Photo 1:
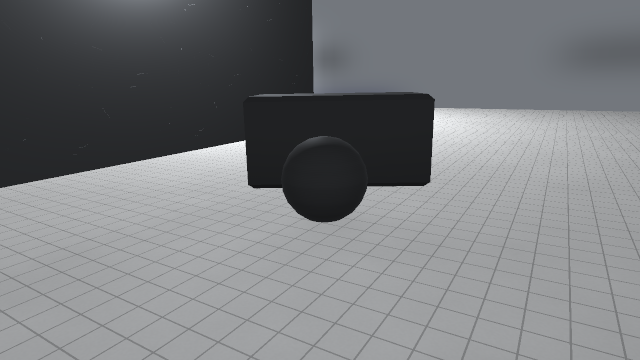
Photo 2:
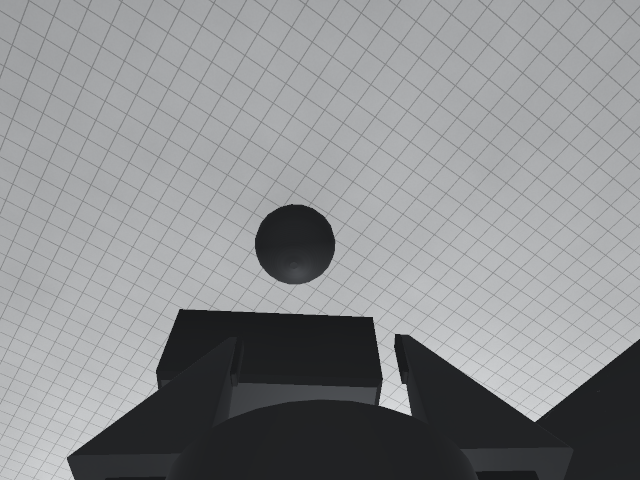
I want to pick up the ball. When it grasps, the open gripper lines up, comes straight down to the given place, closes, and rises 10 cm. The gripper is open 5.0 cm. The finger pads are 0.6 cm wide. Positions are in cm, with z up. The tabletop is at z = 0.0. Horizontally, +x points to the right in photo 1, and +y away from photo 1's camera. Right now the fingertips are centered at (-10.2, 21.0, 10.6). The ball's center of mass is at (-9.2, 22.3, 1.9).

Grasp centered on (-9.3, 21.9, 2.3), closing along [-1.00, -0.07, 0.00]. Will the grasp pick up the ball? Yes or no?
Yes
